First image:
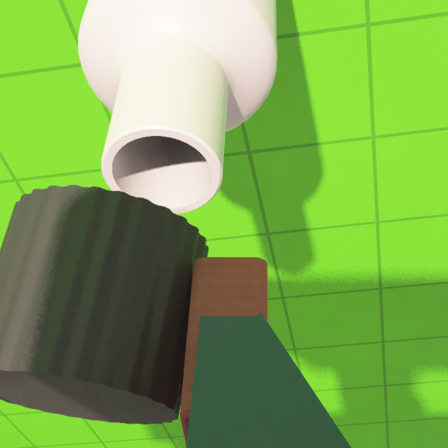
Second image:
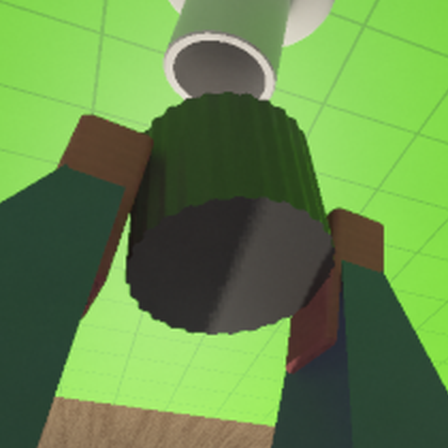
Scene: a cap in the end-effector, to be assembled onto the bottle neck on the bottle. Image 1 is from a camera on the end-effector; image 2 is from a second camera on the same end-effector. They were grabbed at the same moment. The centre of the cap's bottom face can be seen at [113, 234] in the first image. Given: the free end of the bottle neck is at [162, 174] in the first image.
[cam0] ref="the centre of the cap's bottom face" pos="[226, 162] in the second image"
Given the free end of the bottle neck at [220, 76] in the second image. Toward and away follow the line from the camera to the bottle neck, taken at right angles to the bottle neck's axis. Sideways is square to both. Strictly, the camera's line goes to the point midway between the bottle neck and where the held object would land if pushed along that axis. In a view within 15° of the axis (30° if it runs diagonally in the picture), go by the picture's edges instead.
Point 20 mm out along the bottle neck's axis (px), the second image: [189, 187]

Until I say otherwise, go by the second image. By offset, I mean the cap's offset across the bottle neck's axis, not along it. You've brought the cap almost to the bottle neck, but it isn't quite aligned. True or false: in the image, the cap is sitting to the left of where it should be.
False

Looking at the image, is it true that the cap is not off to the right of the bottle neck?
No

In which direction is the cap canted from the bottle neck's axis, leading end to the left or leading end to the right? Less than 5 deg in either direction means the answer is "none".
Left

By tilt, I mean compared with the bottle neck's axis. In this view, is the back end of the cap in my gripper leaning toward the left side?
No
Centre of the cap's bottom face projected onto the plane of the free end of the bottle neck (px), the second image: [241, 97]
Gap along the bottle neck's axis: 12.6 mm

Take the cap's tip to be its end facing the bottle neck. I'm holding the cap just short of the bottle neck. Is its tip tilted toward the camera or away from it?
Away from the camera.

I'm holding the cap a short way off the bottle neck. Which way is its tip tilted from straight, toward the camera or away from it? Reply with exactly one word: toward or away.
away
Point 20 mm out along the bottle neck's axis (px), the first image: [143, 297]
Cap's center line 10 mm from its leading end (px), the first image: [93, 315]
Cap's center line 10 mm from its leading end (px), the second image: [230, 213]

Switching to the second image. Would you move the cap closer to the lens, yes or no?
Yes
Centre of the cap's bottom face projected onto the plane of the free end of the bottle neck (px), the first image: [127, 161]

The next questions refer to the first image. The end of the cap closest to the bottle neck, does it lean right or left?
It leans right.

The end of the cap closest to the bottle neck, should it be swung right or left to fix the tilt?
It should be swung left.
